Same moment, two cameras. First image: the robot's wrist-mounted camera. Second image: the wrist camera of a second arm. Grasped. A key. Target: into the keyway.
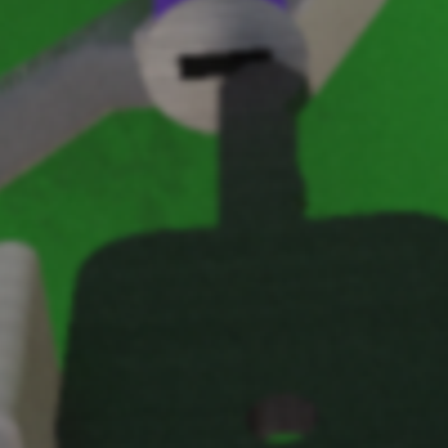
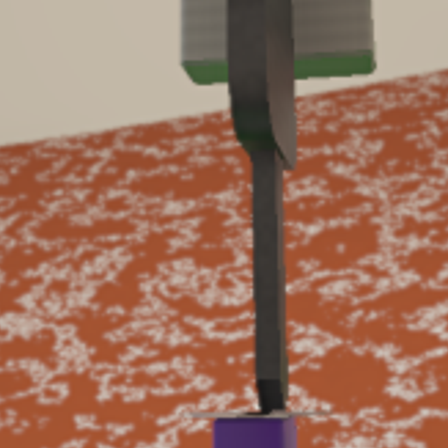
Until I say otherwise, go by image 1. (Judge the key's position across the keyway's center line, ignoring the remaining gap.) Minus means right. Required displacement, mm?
3.0 mm
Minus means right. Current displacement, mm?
-3.0 mm
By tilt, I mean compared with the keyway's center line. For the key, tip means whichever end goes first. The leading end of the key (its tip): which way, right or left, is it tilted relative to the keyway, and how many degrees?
Right, 2.0°
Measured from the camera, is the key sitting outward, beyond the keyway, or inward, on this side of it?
Outward
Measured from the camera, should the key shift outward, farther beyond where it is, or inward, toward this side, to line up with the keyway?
Inward
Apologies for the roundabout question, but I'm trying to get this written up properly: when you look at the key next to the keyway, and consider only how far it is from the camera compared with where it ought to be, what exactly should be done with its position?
Move it closer to the camera
